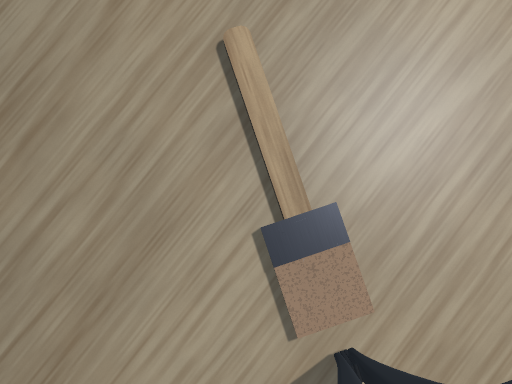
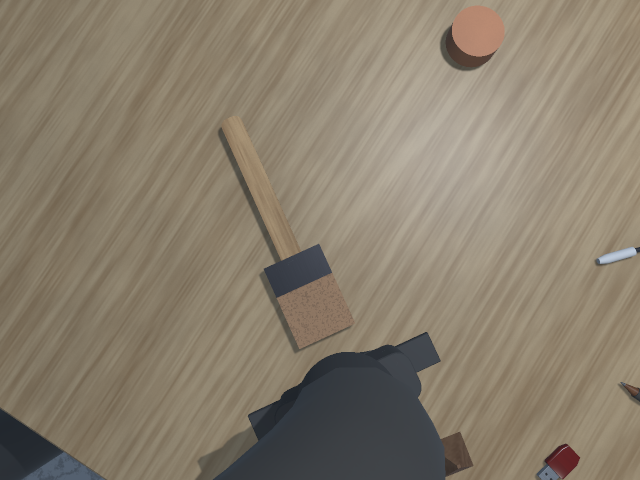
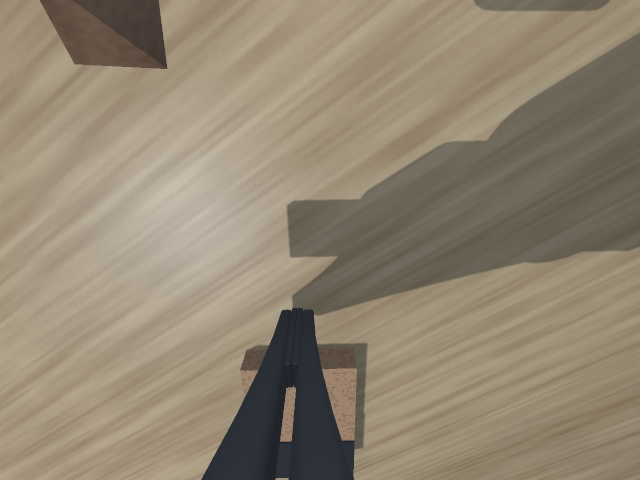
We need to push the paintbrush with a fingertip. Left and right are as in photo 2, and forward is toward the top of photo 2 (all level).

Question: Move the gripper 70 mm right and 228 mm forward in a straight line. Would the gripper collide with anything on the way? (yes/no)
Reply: yes
